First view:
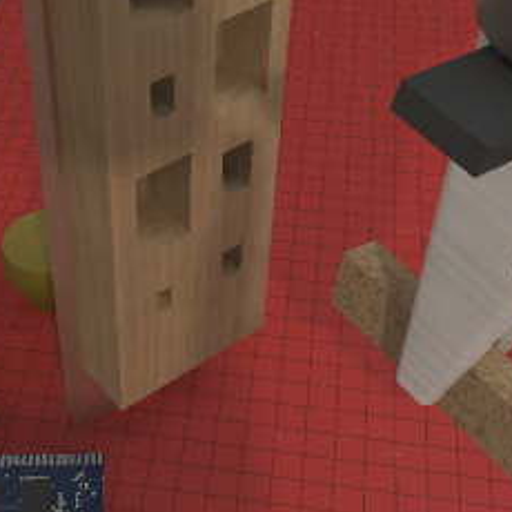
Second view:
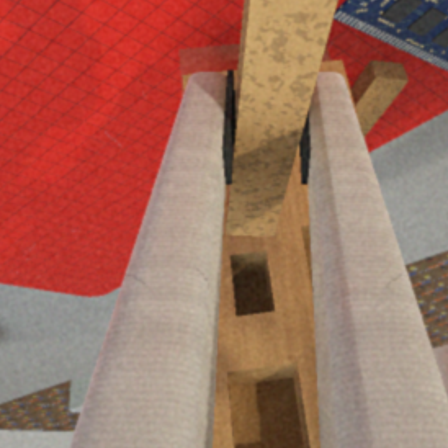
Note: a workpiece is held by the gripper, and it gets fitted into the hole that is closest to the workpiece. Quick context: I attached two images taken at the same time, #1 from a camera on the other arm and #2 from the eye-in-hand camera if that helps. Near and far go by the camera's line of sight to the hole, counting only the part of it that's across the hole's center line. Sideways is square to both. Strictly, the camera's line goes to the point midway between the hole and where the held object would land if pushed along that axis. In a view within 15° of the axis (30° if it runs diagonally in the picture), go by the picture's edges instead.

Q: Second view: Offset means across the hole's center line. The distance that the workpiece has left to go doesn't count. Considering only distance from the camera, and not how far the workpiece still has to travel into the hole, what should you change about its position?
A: Move it closer to the camera
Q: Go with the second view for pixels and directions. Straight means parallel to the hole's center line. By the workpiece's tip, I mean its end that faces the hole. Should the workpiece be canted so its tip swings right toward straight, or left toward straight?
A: Right
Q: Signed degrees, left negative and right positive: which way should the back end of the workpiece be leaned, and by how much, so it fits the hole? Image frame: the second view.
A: -4.7°
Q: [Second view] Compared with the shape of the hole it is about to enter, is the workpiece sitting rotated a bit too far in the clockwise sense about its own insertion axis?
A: Yes
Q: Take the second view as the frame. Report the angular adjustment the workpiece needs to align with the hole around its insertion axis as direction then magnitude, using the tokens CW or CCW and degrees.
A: CCW 7.9
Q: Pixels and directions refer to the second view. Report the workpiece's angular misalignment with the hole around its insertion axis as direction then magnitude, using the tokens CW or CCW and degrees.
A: CW 7.9
